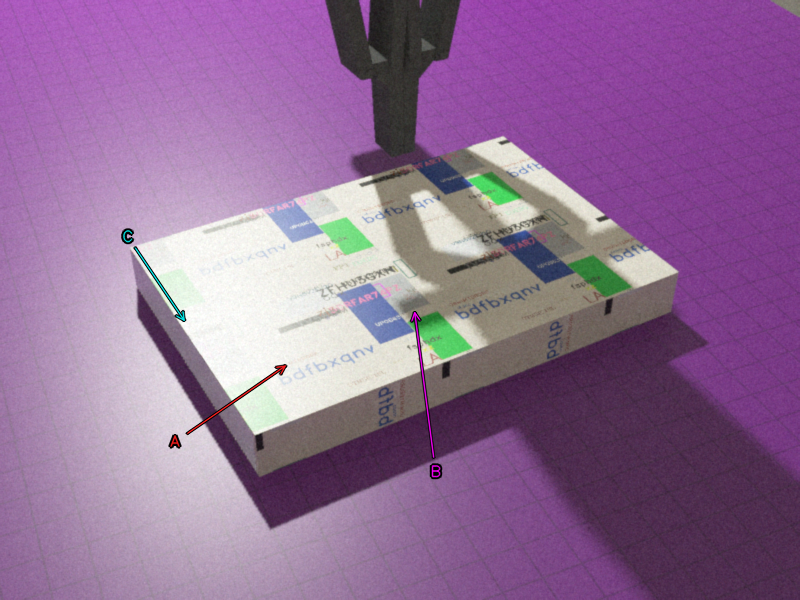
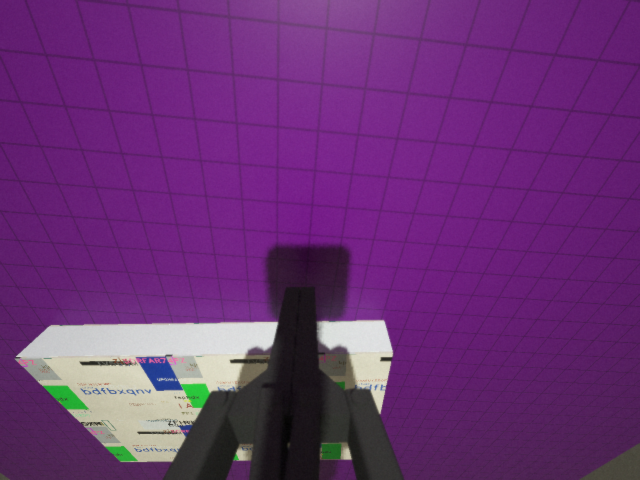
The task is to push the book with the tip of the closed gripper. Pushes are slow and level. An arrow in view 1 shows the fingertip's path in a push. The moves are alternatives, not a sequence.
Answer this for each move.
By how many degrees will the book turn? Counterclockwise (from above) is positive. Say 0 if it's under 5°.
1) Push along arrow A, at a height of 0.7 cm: 0
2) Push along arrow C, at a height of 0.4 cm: 17
